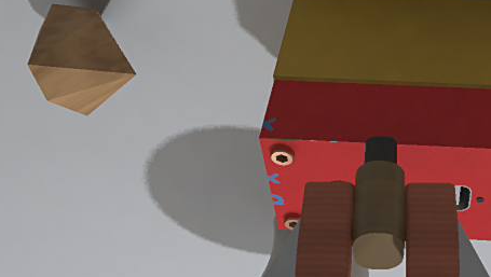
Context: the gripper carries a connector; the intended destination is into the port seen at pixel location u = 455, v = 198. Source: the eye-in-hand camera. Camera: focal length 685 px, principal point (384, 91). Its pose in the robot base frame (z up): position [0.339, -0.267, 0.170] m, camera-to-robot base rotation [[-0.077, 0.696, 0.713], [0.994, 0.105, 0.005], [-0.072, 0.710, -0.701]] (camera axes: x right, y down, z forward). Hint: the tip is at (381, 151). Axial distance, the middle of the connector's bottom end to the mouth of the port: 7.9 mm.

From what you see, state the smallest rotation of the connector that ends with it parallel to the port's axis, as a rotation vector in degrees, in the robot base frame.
[3, 5, 0]
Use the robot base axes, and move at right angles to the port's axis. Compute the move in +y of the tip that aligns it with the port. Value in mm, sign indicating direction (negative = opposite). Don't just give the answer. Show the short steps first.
Move right ≈ 18.9 mm, along [-0.09, 1.00, 0.00]
Move away from the camera ≈ 27.5 mm, along [1.00, 0.09, 0.00]
y: 18.9 × 1.0 + 27.5 × 0.09 = 21.4 mm
Answer: 21.4
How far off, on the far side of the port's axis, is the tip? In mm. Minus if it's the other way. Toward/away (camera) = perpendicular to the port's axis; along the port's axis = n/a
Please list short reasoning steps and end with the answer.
Tip at (381, 151), port at (455, 198)
Gap along the axis ≈ 7.9 mm
Pushed straight in, it lands at (383, 126)
Its miss has a component of 67.7 px toward the camera
Scale that way ≈ 2.47 px/mm
Offset = 67.7 / 2.47 = 27.4 mm
Answer: -27.4
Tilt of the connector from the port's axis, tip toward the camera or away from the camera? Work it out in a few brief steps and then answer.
If it were straight, the connector would be seen about 51° from end-on
It's seen about 45° from end-on
Its tail end leans 51 - 45 = 6° toward the camera, so its tip points away from the camera
Answer: Away
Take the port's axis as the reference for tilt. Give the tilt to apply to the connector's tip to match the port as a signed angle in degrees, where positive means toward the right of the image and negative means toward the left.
+3°
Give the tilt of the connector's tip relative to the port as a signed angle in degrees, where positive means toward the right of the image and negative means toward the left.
-3°
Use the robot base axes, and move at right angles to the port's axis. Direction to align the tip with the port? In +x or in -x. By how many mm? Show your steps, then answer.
Move right ≈ 18.9 mm, along [-0.09, 1.00, 0.00]
Move away from the camera ≈ 27.5 mm, along [1.00, 0.09, 0.00]
x: 18.9 × -0.09 + 27.5 × 1.0 = 25.8 mm
Answer: 25.8 mm +x
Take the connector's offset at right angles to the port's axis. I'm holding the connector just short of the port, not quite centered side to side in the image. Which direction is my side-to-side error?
Leftward.
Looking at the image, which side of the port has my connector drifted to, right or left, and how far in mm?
Left, 18.9 mm
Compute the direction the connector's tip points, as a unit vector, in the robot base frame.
[0.09, -0.05, -0.99]
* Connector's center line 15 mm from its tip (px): (379, 201)
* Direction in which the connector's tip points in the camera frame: [0.02, -0.65, 0.76]
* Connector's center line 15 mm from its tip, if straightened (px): (376, 204)
